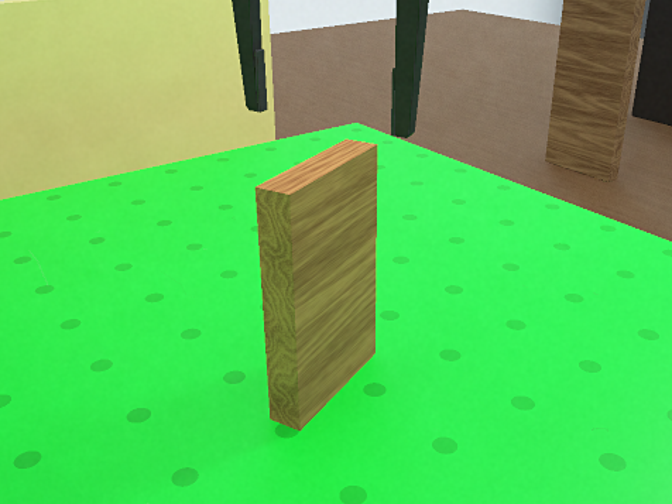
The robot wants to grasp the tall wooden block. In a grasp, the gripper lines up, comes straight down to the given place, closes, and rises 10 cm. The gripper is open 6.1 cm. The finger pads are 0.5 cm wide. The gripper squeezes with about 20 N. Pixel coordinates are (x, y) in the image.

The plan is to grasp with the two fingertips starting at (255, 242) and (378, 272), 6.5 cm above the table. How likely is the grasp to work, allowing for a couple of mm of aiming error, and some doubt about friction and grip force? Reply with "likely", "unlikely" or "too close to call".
likely
